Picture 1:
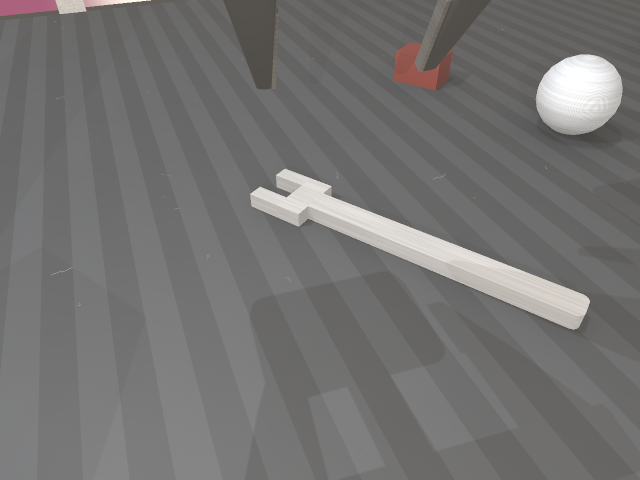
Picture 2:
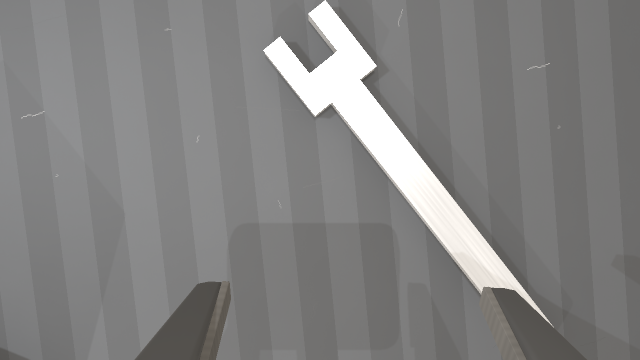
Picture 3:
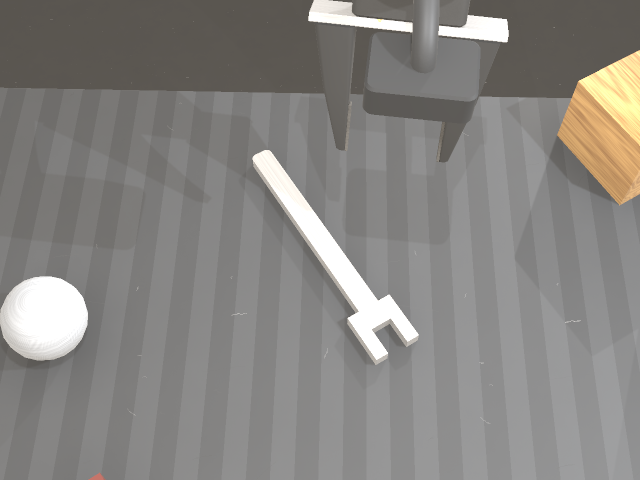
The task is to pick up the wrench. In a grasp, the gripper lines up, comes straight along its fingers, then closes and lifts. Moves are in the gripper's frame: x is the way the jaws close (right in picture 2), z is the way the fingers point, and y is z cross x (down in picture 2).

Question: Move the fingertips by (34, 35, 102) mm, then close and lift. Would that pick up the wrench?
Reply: No.

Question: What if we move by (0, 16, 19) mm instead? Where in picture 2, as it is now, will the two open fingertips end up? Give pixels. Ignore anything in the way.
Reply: (245, 287) and (449, 291)

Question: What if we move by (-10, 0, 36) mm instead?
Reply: (218, 209) and (410, 213)

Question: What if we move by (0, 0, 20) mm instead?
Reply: (243, 239) and (457, 244)

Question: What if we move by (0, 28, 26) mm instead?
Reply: (251, 301) and (437, 305)
